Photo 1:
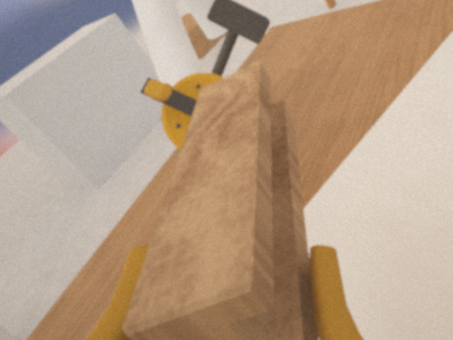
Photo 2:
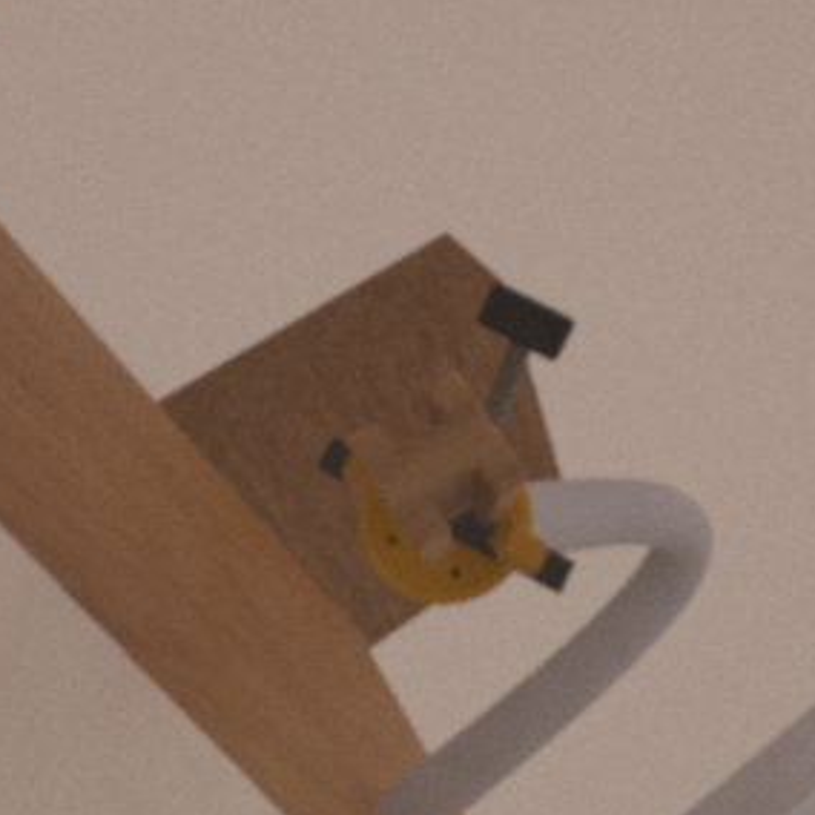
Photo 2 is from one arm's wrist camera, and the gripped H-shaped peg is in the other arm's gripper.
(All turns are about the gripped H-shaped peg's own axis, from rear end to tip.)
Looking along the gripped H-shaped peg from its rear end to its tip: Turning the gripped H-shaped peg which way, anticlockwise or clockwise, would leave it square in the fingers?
clockwise

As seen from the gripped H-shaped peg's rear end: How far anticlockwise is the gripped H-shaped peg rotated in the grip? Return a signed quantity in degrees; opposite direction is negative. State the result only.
28

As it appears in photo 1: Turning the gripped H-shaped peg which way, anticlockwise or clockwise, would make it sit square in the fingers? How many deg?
clockwise, 28 degrees

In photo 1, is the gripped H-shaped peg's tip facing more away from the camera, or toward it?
away
